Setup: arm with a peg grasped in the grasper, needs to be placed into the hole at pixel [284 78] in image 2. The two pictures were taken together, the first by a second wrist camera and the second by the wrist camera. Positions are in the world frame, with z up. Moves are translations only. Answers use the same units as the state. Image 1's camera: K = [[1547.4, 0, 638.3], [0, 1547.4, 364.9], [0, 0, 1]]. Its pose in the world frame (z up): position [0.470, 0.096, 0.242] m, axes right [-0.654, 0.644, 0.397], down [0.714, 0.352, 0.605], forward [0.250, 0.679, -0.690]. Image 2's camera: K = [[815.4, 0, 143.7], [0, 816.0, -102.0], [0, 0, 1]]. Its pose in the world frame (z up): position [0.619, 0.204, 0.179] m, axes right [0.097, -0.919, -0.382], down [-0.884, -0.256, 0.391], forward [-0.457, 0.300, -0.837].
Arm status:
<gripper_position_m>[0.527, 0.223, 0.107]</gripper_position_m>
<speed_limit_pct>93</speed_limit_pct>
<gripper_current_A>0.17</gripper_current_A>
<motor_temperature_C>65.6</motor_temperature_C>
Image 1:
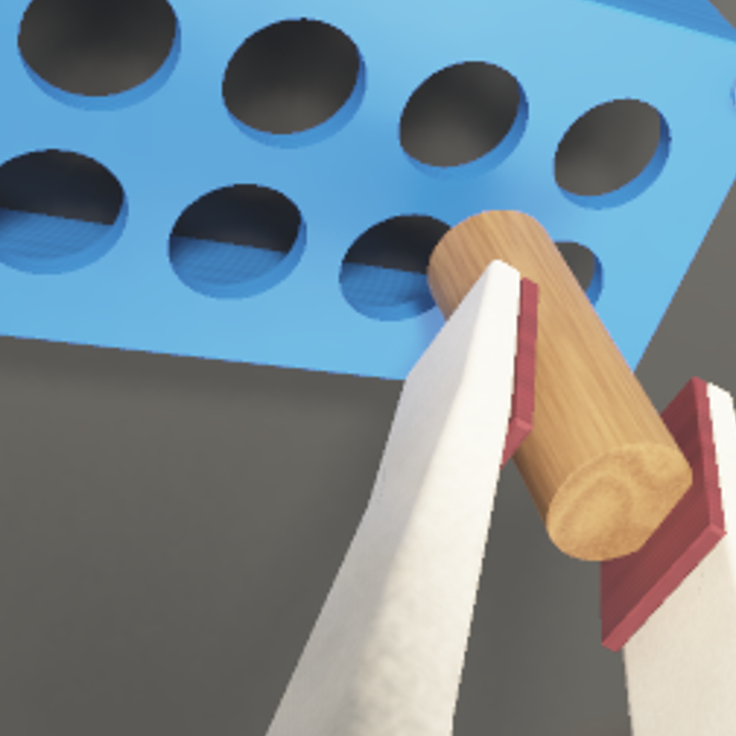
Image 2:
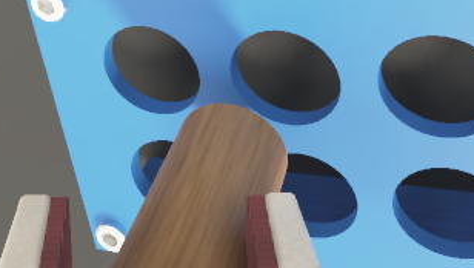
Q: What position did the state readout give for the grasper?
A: [0.527, 0.223, 0.107]
